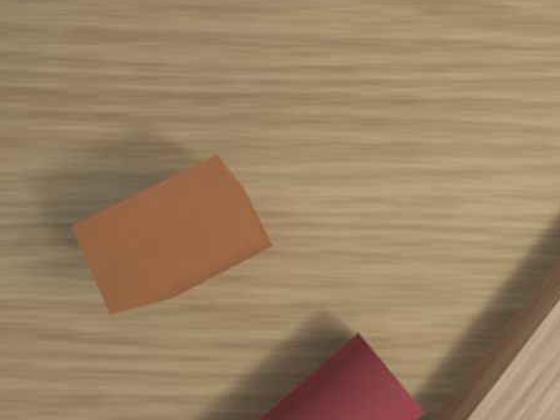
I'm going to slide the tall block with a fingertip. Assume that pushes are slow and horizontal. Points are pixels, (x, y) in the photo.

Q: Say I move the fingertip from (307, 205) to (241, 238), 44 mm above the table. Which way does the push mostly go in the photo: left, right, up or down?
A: left

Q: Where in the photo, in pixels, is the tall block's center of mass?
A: (190, 238)

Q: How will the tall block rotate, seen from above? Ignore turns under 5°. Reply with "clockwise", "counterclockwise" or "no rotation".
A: clockwise
